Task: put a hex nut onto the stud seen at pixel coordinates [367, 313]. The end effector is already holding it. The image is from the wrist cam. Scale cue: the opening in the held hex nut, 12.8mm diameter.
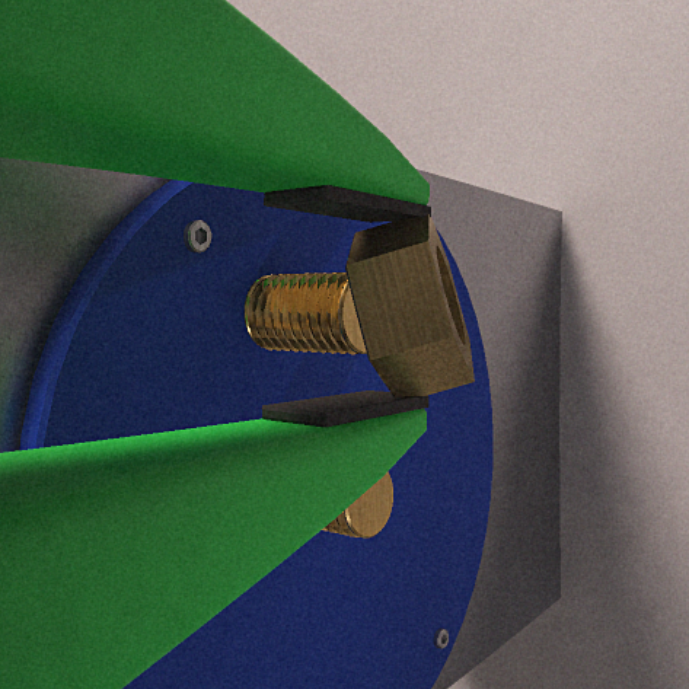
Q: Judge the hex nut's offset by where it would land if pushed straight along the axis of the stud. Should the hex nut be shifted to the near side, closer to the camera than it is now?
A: No

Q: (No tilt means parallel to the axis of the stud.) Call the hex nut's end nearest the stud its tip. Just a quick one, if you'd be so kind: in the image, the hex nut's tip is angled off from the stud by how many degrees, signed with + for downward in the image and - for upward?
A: +16.7°

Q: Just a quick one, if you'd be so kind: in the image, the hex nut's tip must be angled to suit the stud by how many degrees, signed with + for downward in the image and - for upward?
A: -16.7°

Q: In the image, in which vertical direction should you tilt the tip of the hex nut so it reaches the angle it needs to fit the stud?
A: Up

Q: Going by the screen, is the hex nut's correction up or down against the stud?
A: The correction is up on the screen.

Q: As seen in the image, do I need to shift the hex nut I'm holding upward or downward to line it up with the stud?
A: upward

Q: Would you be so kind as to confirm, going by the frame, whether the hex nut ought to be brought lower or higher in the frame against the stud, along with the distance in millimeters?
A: Higher, 0.6 mm

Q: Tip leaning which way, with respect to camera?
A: Toward the camera.

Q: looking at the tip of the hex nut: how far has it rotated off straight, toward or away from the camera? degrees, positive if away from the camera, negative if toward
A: -26.5°

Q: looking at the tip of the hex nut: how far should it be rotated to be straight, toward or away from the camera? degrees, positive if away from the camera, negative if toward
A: +26.5°
